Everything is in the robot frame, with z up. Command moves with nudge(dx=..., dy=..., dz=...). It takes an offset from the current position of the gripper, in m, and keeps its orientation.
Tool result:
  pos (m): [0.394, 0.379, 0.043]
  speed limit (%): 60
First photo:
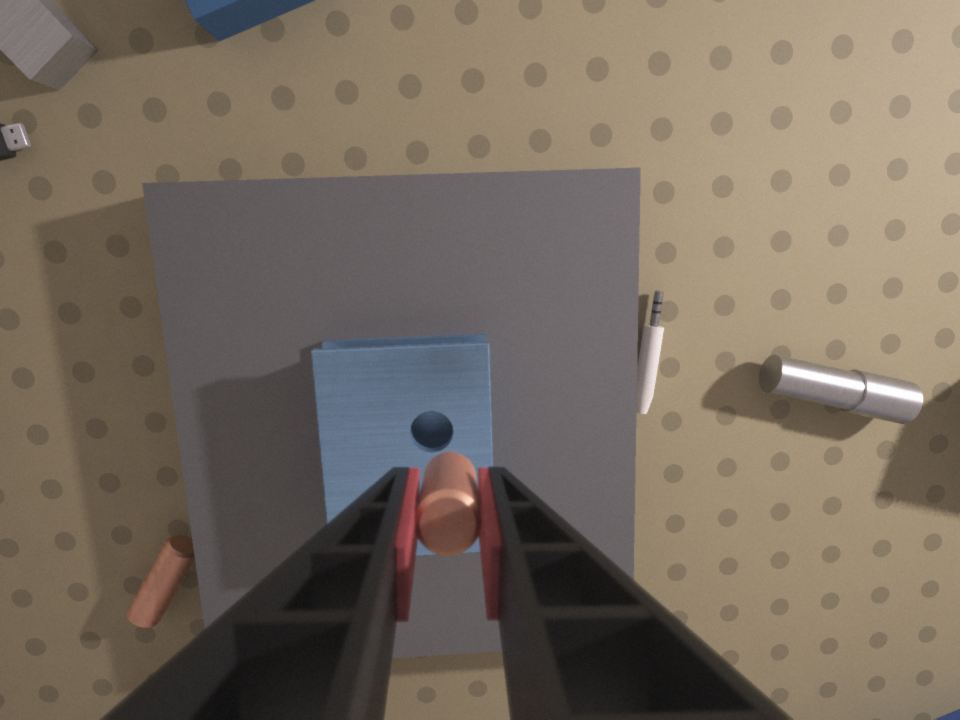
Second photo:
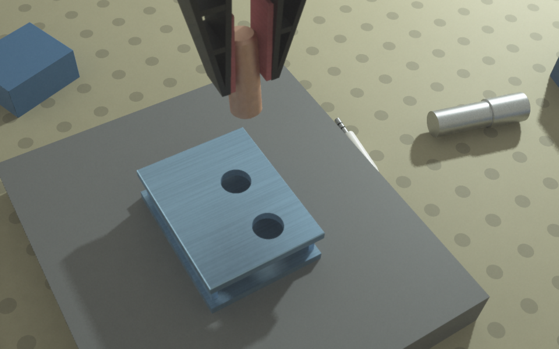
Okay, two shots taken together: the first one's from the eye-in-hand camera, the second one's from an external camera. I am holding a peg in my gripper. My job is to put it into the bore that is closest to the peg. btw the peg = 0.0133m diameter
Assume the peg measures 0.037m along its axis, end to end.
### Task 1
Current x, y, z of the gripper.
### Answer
[0.394, 0.379, 0.043]
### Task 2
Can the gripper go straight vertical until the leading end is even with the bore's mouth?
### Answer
nudge(dx=0.000, dy=0.000, dz=-0.041)
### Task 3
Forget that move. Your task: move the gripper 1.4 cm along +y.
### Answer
nudge(dx=0.000, dy=0.014, dz=0.000)
